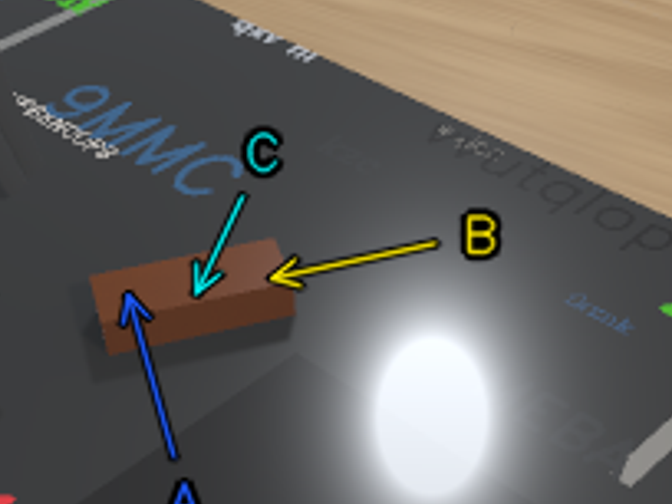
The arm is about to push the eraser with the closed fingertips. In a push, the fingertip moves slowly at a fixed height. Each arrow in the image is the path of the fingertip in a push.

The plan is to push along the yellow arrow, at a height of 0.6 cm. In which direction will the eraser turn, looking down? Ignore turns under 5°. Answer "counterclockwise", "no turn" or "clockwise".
no turn
